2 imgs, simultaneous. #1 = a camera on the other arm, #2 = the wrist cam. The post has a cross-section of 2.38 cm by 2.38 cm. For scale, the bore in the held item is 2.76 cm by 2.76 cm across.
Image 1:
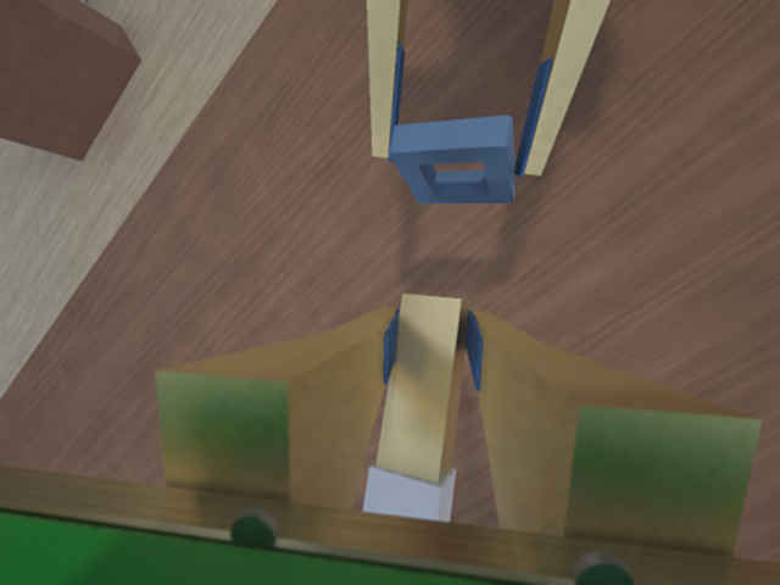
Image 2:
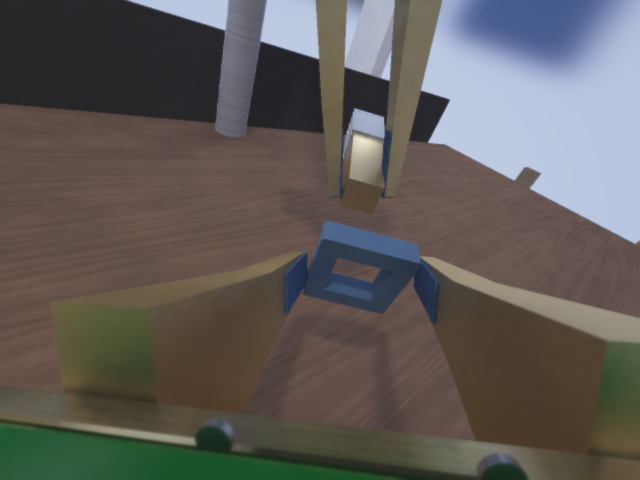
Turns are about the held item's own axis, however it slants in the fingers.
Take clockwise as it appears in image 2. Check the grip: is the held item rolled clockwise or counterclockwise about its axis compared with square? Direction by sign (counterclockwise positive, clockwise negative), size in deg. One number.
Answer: -18.0

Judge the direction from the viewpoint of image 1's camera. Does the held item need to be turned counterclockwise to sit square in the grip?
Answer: no

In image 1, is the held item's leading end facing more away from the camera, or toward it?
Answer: toward

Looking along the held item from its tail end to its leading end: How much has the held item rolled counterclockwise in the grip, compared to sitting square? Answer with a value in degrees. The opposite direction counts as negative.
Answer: -18.0

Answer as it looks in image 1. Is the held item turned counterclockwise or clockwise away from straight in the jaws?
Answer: counterclockwise
